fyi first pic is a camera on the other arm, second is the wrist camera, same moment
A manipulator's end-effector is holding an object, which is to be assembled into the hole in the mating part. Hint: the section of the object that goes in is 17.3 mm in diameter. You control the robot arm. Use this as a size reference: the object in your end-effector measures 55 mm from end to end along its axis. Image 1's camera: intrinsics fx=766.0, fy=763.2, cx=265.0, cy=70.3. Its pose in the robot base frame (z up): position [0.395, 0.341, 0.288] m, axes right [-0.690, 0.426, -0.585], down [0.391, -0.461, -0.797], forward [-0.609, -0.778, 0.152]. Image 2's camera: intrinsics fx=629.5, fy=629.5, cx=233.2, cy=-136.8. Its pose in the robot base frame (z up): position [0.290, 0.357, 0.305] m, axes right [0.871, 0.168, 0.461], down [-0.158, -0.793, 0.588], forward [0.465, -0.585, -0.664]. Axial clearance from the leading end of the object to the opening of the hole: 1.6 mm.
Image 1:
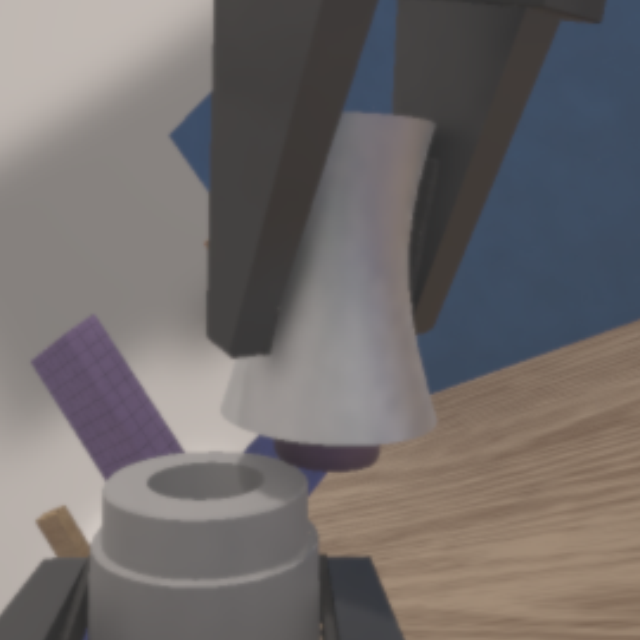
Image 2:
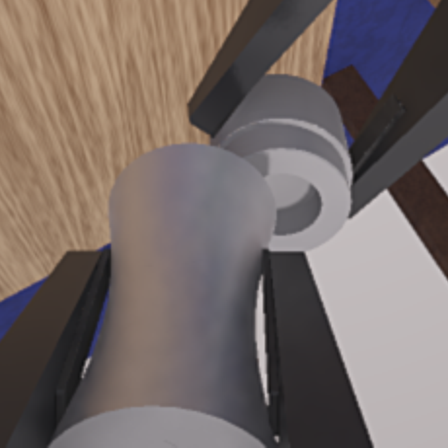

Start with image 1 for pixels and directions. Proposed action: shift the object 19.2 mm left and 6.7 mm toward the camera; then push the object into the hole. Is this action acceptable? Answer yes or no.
No. Swing the object's tail end 2 degrees left, pivoting on its tip. Then make that move, and push it straight in.
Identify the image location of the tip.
(326, 454)
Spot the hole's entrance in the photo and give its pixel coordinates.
(206, 479)
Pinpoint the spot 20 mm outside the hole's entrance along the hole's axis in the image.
(207, 344)
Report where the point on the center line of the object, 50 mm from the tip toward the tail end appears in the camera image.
(331, 150)
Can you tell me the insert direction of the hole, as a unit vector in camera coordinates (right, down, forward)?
[0.01, 0.98, -0.20]
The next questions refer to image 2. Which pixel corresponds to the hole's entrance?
(281, 205)
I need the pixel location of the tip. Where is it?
(194, 189)
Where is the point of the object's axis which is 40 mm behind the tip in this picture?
(174, 383)
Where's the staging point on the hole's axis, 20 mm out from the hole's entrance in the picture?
(287, 291)
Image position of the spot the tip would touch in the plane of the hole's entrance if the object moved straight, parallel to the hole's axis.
(195, 183)
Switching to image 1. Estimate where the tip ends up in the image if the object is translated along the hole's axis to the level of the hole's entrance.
(326, 465)
